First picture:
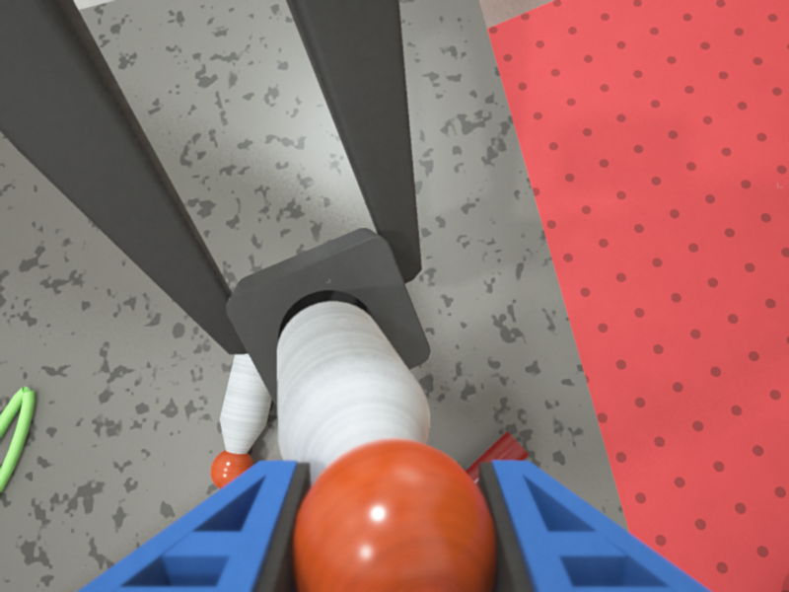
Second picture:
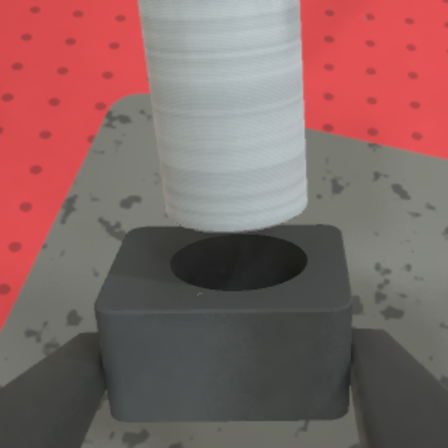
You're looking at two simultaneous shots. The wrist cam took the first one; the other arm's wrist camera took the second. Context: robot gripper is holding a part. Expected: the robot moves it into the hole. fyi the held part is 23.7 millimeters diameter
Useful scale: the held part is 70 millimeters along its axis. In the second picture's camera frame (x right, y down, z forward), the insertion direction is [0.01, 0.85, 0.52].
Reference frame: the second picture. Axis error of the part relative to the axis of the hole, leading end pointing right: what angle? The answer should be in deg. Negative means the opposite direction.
2.1

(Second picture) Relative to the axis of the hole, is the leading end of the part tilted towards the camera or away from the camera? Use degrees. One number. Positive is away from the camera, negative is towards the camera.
-0.9

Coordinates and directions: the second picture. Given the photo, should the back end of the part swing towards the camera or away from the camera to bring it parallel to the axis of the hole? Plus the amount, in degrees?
towards, 0.9°

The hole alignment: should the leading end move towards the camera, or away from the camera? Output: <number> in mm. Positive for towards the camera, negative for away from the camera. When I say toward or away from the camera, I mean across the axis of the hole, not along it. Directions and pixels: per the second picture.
0.0

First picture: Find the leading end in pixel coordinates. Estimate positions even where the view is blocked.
[331, 352]

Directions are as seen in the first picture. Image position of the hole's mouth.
[328, 338]

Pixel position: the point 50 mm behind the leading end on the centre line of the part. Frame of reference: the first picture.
[376, 489]

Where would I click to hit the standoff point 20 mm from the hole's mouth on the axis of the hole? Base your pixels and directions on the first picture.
[335, 369]

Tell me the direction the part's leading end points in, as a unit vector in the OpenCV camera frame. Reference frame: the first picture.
[-0.24, -0.23, 0.94]

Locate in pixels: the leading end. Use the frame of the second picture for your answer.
[237, 208]

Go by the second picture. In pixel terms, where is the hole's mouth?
[238, 260]

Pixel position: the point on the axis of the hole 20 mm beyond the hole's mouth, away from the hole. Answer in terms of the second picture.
[233, 146]

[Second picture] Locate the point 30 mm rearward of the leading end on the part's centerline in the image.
[220, 15]

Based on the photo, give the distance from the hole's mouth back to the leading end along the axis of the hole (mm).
9.6 mm

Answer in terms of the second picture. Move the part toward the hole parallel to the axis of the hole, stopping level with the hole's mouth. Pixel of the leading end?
[239, 260]

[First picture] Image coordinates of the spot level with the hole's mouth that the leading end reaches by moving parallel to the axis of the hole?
[328, 338]
